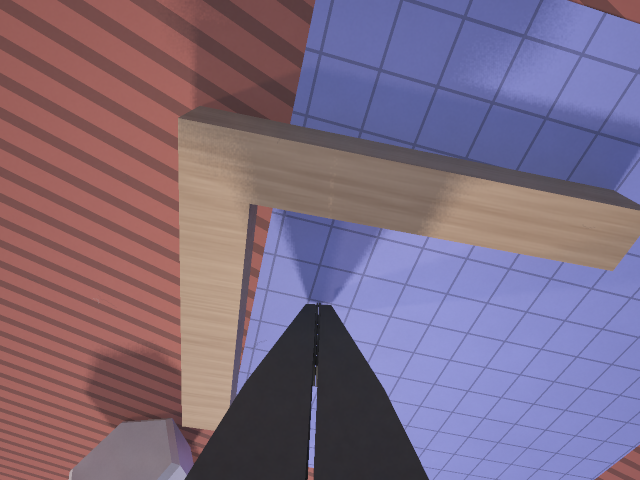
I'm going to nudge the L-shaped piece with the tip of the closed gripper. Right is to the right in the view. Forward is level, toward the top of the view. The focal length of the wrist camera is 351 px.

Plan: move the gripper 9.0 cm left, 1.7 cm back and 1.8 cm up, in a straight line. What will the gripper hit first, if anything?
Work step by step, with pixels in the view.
Path of the gripper's tip: [318, 312] to [105, 367]
Height above the table: 0.5 cm to 2.3 cm
After 2.5 cm, a finger hits the L-shaped piece at [236, 331].
Answer: The L-shaped piece
